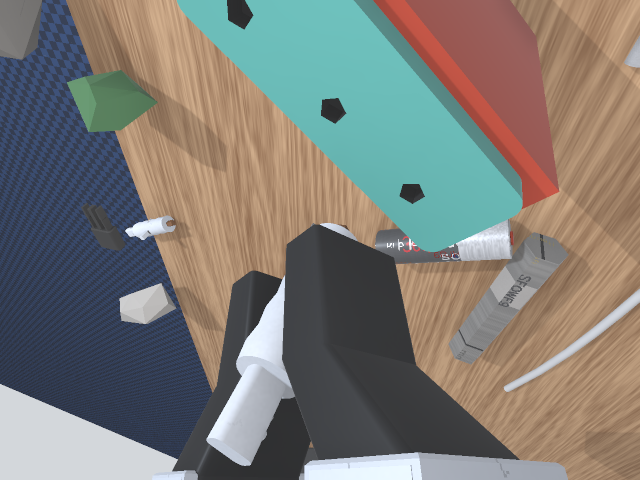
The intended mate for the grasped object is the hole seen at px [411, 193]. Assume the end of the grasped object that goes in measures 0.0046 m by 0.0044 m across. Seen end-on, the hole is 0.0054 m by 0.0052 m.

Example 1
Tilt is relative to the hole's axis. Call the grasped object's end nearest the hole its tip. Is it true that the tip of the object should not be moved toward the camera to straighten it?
No
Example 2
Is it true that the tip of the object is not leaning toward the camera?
Yes
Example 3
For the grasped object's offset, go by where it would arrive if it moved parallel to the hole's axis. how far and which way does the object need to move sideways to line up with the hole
11.7 mm right
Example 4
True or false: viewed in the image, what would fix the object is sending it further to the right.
True
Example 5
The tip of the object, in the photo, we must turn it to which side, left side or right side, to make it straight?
left
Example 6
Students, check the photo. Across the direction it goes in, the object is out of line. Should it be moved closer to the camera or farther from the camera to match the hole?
Closer
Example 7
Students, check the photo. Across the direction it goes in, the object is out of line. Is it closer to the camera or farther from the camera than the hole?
Farther
